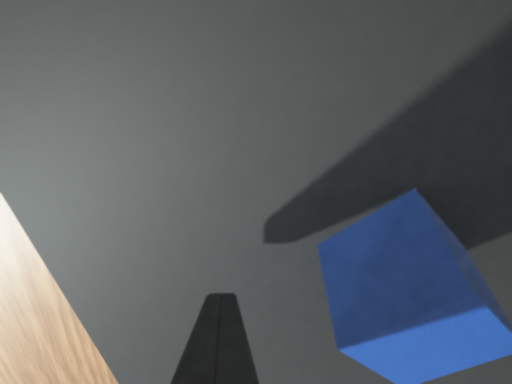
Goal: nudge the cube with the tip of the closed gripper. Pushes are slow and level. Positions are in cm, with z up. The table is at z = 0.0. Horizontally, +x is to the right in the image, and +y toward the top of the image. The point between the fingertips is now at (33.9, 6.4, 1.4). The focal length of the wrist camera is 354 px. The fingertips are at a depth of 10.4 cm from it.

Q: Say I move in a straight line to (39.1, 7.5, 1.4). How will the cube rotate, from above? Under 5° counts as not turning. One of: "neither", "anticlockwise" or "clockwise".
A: clockwise
